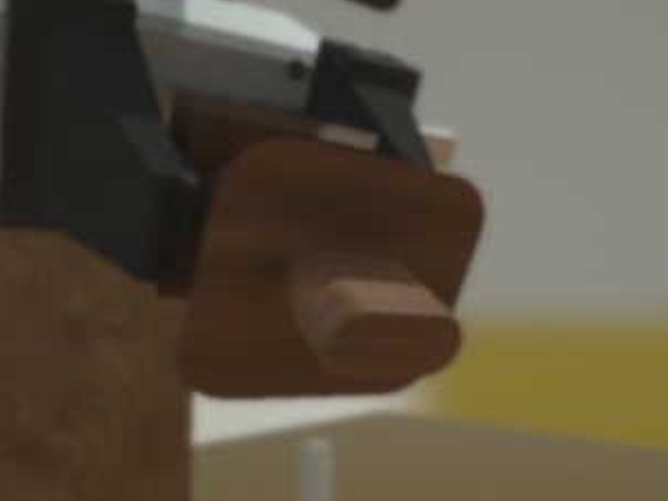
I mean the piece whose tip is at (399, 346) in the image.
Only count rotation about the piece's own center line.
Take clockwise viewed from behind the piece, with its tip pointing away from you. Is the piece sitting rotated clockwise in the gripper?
no
